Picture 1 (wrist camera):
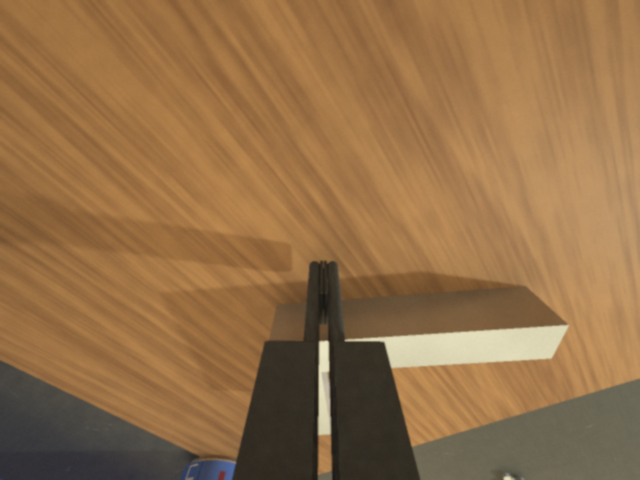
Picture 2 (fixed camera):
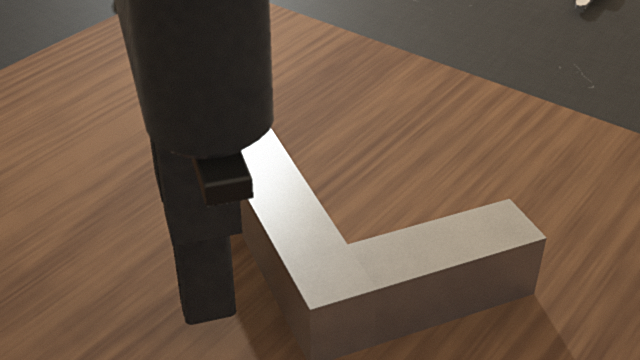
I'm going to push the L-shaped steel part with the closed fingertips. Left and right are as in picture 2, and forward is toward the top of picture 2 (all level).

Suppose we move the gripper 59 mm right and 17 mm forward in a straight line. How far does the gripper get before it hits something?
About 16 mm
